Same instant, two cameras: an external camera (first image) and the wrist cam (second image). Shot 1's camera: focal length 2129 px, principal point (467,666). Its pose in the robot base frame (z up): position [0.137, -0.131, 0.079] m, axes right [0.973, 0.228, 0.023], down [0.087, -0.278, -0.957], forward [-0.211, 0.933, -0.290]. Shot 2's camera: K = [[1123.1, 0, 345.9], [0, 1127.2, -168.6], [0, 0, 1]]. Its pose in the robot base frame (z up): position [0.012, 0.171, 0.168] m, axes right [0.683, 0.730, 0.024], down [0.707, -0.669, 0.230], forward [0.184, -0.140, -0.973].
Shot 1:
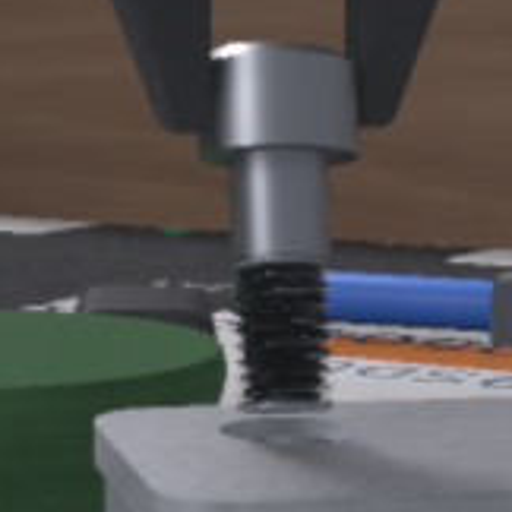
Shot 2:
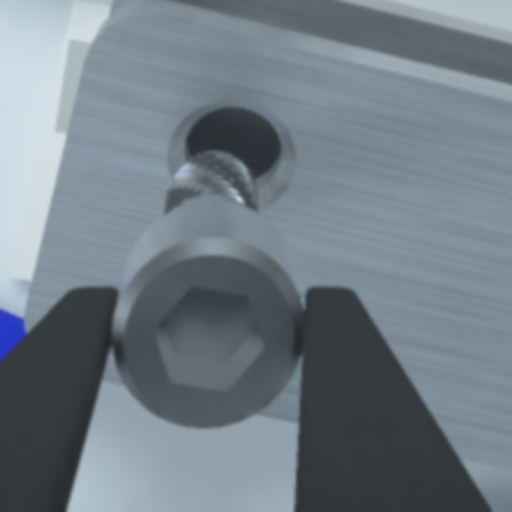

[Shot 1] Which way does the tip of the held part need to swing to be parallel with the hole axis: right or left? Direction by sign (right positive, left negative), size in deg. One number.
-1
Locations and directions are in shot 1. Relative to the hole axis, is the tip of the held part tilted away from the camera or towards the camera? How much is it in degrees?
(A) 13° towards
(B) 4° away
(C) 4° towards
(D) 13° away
A
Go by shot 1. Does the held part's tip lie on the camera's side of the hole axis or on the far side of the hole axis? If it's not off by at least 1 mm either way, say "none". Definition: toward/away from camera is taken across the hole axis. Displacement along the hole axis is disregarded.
camera's side
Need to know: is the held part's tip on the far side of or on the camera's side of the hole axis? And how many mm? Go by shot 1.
4.1 mm to the camera's side
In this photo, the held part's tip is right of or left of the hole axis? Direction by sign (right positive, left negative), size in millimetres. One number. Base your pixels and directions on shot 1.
-0.5
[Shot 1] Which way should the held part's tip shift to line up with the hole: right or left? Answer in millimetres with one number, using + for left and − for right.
-0.5
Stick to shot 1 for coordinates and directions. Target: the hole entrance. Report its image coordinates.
(290,429)
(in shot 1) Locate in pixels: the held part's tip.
(285,411)
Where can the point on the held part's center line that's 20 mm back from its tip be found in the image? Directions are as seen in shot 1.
(281,238)
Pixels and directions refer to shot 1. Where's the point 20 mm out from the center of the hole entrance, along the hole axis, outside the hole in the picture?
(289,260)
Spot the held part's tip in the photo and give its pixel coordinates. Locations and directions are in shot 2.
(212,194)
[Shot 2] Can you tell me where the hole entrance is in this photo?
(231,159)
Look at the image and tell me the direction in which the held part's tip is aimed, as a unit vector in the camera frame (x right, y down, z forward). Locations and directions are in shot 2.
[-0.11, -0.02, 0.99]
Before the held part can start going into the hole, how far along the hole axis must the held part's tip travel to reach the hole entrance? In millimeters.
3.0 mm
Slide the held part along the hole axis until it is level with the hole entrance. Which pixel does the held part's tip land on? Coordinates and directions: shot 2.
(214,182)
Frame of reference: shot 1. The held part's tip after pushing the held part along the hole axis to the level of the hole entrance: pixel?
(285,436)
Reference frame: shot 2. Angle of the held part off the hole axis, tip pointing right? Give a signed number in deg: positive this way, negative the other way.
-3
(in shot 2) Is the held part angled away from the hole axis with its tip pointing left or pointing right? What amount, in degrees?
3° left
